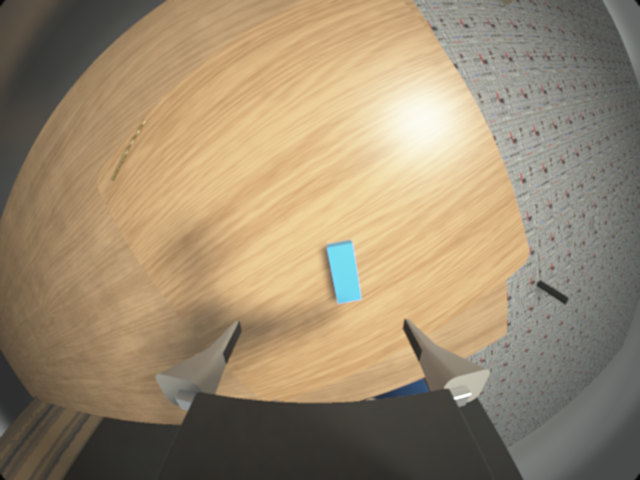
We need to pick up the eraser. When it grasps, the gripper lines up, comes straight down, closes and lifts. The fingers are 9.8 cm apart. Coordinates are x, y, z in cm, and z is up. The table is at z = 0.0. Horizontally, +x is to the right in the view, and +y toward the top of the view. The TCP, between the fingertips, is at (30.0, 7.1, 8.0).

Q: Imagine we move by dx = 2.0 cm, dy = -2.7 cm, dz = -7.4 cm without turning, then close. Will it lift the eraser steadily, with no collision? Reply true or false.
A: false
